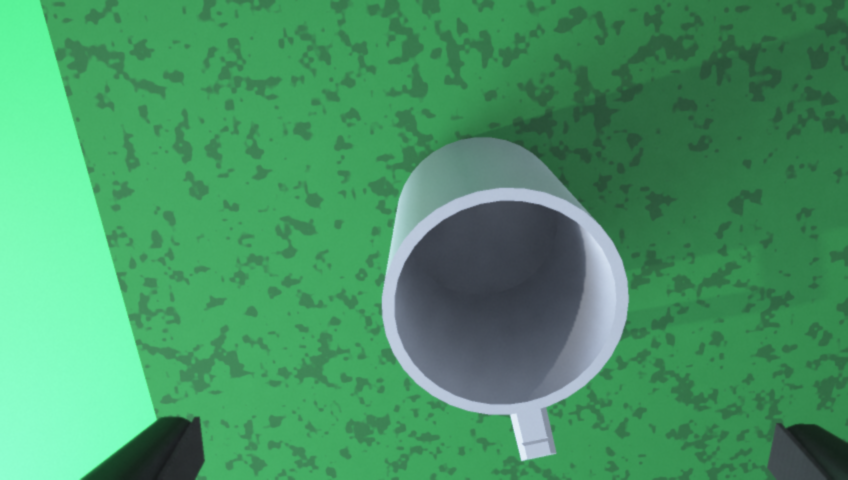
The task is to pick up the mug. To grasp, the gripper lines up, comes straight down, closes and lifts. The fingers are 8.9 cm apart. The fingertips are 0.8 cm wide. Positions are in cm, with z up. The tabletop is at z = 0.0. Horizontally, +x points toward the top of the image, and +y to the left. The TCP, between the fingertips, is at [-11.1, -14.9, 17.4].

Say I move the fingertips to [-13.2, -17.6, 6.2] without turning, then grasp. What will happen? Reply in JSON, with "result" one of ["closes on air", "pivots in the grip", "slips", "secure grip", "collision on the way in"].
{"result": "collision on the way in"}
